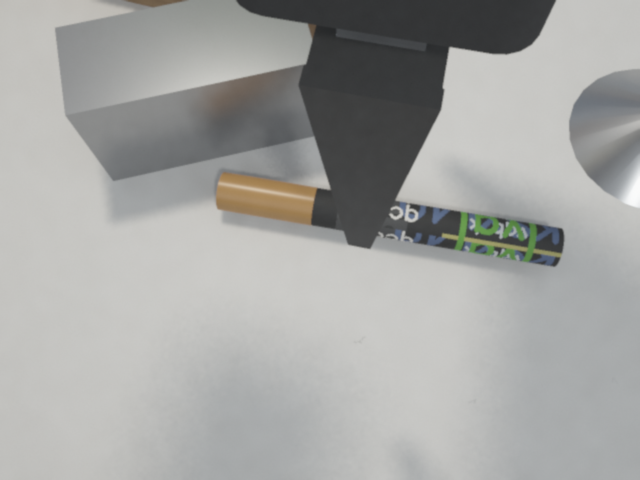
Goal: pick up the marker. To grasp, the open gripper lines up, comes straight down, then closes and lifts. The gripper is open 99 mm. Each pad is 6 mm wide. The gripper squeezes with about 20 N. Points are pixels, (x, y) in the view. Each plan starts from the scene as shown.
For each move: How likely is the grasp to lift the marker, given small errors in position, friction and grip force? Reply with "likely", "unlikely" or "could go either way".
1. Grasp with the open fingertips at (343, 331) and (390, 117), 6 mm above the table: likely
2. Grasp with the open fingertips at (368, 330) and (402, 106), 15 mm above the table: unlikely
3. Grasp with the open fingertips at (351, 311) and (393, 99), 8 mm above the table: likely
